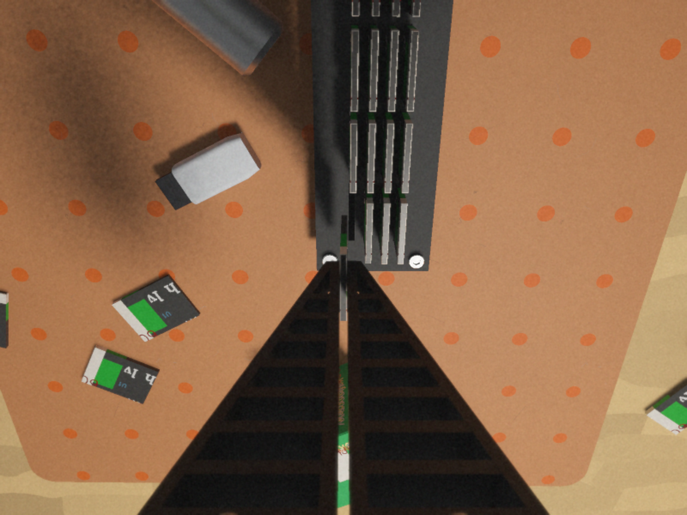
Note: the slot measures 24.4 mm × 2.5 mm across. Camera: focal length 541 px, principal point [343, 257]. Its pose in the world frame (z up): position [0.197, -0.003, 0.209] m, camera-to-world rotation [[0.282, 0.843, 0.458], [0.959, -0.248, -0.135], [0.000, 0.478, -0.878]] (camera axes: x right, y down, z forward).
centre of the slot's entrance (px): [351, 212]
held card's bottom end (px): [344, 245]
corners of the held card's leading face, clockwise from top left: [341, 214], [347, 214], [347, 274], [341, 274]
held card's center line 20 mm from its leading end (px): [343, 270]
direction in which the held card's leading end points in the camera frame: [0.01, -0.44, 0.90]
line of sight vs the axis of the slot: 23.8°
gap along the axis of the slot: 1.79 cm
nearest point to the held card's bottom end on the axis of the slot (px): [352, 232]
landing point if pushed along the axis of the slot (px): [344, 224]

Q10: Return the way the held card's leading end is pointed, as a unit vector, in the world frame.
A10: [0.04, 0.00, -1.00]

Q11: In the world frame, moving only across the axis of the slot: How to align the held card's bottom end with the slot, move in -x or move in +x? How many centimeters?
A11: 0.41 cm -x

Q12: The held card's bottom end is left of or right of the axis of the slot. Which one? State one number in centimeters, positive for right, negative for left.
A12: -0.30

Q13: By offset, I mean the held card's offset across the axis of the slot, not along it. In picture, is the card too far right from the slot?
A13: No

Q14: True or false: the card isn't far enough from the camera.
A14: False

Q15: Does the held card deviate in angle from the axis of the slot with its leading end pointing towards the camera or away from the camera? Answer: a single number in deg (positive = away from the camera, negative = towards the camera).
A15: 2.2

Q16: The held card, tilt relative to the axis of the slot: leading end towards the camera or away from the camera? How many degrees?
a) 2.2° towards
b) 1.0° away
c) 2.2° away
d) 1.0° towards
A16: c

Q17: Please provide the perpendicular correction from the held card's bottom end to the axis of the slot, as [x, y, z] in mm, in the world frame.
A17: [-4.1, 4.2, 0.0]

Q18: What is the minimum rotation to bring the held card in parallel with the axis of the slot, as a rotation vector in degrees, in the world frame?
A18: [0, 2, 0]
